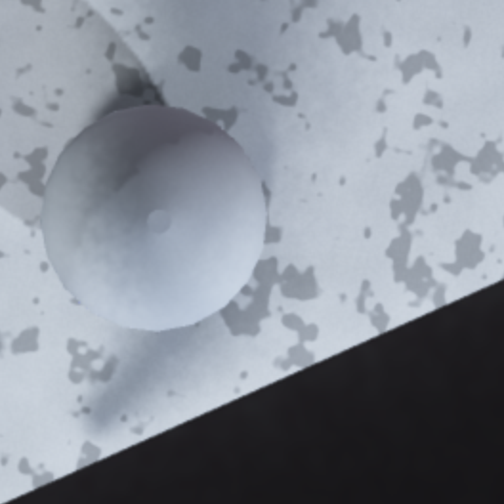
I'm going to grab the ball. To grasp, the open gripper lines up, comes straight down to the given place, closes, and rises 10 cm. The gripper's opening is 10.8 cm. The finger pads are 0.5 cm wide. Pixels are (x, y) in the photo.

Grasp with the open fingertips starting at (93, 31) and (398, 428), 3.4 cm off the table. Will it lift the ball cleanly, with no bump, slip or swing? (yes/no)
no
